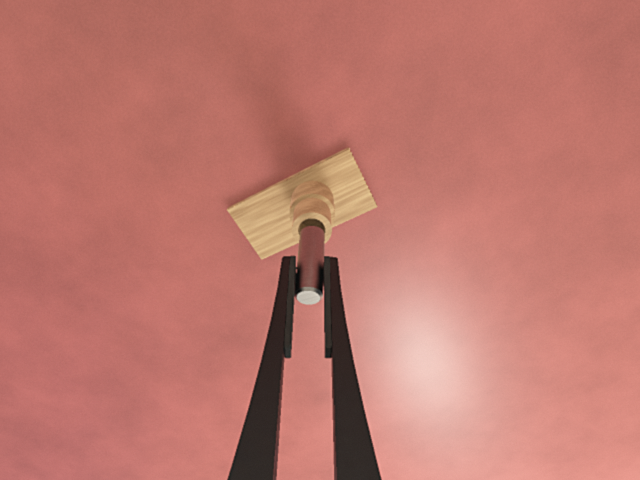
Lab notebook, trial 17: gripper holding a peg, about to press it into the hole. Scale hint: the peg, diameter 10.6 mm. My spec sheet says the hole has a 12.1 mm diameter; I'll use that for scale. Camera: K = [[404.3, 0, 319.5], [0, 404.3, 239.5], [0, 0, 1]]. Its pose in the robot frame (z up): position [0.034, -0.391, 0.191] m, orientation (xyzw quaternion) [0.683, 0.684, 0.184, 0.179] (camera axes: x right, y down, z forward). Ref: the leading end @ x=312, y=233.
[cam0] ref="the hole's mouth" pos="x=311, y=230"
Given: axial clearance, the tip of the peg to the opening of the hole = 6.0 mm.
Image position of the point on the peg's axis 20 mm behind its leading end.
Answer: x=310, y=269
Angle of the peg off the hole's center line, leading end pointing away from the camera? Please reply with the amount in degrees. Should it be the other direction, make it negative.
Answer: -17
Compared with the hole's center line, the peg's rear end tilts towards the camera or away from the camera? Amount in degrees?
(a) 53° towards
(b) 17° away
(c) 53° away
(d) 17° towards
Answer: b
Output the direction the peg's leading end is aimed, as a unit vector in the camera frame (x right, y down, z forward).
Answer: [0.03, -0.72, 0.69]
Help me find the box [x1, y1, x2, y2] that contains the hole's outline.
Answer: [298, 218, 325, 242]
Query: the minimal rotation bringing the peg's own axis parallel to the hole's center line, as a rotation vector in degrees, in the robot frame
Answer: [-2, -17, 0]
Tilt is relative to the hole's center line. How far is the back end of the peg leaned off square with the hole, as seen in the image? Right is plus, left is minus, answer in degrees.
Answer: -2°
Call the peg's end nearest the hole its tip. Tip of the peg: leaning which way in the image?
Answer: Right
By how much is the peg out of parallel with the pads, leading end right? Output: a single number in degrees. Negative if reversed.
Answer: 2
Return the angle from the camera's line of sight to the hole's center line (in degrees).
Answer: 28
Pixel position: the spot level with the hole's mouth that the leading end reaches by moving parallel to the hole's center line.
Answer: x=312, y=226
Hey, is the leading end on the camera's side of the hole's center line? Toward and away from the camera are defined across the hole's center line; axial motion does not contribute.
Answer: yes
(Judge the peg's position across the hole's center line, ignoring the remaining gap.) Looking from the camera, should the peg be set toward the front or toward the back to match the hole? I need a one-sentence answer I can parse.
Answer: It should be set toward the back.
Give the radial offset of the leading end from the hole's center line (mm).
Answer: 2.0
